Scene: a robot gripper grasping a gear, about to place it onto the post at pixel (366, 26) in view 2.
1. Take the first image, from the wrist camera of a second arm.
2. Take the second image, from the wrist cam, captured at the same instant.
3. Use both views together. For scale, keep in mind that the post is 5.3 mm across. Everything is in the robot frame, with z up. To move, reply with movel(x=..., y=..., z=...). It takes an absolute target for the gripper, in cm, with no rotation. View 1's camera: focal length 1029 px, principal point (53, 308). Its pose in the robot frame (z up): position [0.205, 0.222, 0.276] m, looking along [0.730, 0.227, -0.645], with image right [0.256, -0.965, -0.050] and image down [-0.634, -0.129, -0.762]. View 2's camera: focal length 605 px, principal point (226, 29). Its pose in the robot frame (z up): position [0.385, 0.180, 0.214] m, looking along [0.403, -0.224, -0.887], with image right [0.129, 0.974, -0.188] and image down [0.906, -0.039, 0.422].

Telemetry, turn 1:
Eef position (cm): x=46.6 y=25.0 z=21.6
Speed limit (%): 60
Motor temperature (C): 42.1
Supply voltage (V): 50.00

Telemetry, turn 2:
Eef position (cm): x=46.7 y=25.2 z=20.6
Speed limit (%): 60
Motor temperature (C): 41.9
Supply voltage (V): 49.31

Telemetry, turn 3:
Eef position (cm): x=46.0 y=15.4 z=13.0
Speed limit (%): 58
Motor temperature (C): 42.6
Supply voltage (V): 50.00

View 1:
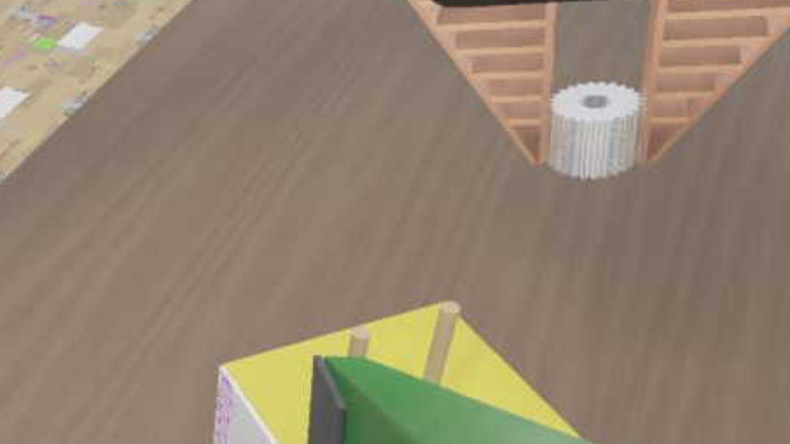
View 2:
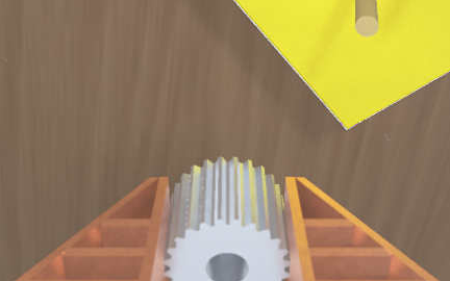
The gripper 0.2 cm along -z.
movel(x=46.0, y=15.4, z=12.8)

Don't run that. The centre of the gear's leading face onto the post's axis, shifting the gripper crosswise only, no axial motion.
movel(x=44.4, y=18.1, z=13.0)

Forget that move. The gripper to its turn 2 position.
movel(x=46.7, y=25.2, z=20.6)
